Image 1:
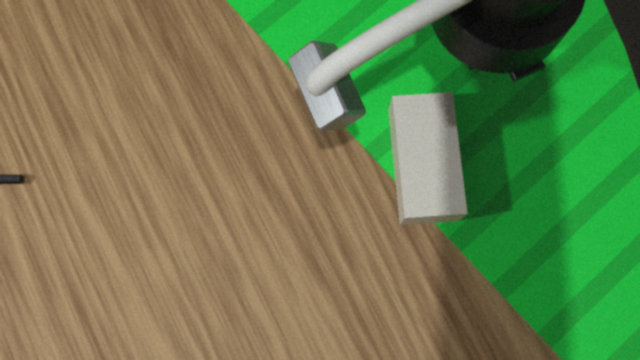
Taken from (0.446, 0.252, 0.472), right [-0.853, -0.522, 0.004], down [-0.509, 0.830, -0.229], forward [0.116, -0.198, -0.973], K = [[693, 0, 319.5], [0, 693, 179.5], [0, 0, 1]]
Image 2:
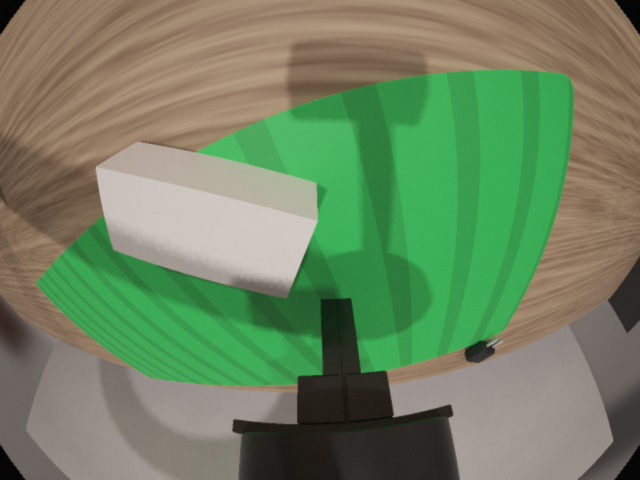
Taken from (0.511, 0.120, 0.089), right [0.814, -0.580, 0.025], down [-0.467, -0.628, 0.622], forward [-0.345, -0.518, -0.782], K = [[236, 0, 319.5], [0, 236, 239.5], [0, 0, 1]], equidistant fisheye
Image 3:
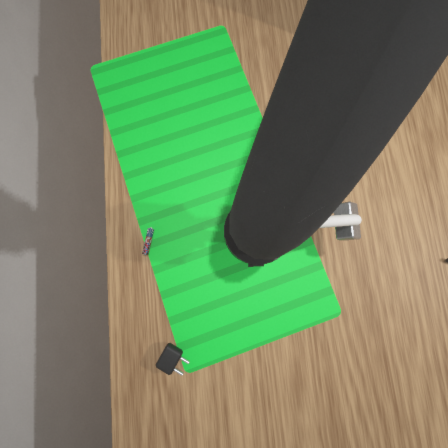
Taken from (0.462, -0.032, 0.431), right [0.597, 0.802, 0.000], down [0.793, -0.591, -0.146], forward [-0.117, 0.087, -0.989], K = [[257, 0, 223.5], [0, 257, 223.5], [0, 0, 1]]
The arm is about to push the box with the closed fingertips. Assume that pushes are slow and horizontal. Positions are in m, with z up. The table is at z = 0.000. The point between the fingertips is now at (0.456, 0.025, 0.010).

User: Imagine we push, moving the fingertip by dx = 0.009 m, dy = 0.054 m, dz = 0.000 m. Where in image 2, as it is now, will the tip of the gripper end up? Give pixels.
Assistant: (285, 235)

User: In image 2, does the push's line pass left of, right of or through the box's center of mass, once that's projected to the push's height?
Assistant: Right of it

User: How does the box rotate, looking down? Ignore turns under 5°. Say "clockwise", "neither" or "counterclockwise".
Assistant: counterclockwise
